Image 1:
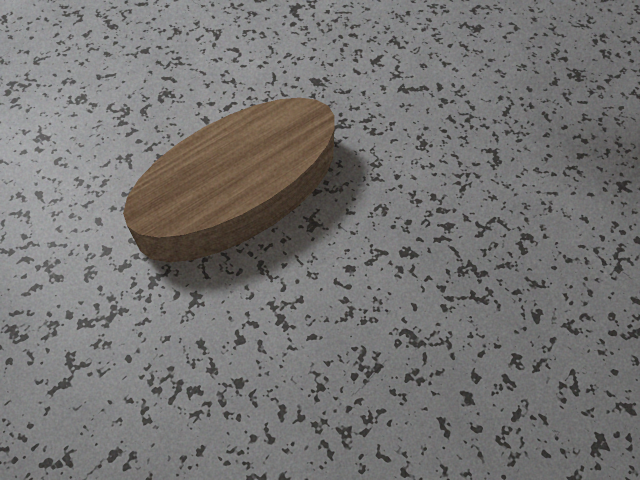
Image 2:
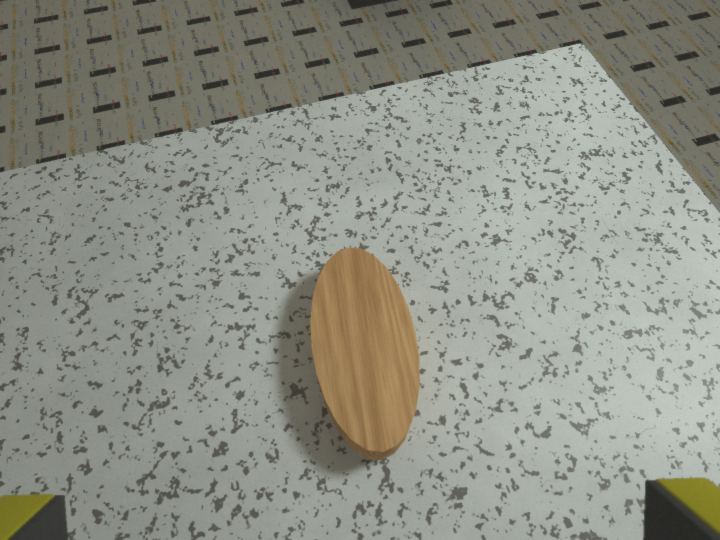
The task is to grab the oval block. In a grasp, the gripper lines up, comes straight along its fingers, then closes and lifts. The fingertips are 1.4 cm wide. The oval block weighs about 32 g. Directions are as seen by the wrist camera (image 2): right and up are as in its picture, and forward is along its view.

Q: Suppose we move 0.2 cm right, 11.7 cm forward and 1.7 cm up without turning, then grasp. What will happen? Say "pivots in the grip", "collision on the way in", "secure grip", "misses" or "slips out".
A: secure grip

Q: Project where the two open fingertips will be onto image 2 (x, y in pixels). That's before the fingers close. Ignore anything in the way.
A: (234, 345) and (492, 340)

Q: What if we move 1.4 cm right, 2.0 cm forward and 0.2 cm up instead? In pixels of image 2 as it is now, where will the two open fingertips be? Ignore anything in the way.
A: (183, 477) and (659, 465)

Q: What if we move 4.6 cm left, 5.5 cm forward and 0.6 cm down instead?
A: (16, 456) and (384, 447)
